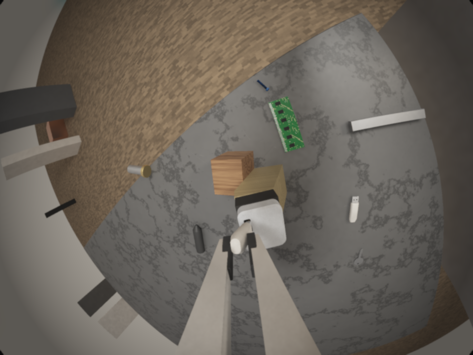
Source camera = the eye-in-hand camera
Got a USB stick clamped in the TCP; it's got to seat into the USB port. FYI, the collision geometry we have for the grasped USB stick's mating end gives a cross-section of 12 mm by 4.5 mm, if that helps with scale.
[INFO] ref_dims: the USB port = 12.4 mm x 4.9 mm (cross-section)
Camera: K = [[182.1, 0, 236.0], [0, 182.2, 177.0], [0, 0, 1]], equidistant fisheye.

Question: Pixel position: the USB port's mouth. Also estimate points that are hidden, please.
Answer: (248,225)
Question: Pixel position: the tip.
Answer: (249,227)
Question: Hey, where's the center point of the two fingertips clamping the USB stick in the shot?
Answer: (239,240)
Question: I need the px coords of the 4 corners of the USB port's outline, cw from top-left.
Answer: (244,220), (249,219), (252,230), (247,231)
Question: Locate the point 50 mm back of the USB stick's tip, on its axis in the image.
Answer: (235,246)
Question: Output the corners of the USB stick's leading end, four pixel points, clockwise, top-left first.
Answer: (246,221), (251,220), (252,233), (247,233)
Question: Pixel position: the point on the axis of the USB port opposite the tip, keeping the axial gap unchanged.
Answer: (248,228)
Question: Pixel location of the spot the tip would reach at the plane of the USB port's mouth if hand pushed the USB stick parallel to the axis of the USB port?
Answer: (248,225)
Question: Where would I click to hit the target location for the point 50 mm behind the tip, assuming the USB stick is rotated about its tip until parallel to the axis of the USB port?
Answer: (255,263)
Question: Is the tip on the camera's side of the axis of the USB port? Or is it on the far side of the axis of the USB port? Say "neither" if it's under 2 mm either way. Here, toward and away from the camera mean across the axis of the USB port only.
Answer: neither
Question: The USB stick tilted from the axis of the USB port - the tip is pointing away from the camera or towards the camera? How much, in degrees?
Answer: Away, 18°
